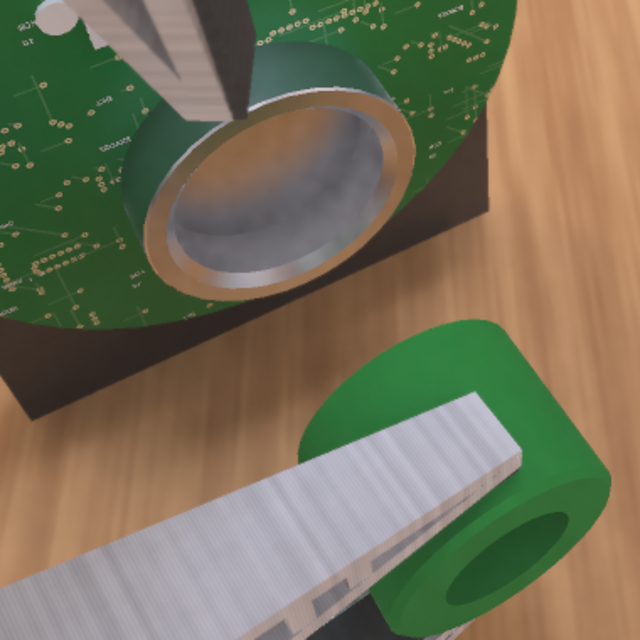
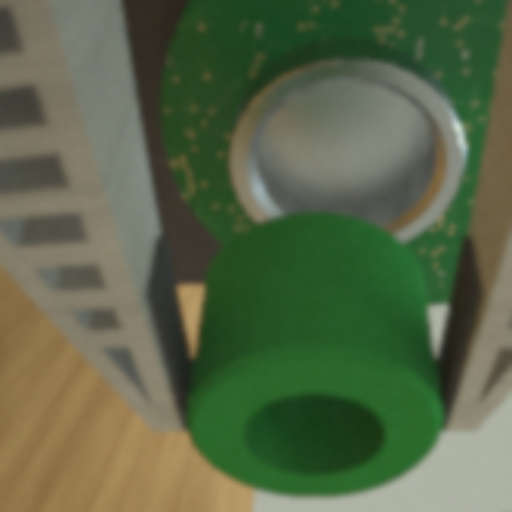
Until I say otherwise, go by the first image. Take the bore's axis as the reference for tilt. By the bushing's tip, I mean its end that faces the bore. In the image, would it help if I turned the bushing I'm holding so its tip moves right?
Yes

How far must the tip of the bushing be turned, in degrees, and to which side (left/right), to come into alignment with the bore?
2 degrees, right

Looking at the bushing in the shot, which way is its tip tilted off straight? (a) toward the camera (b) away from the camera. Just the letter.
a

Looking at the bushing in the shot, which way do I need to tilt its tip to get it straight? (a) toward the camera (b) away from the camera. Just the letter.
b

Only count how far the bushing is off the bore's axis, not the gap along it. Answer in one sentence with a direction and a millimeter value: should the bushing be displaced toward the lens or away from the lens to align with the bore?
It should be displaced 8.4 mm toward the lens.

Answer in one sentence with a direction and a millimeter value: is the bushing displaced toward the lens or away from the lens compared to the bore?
It is displaced 8.4 mm away from the lens.
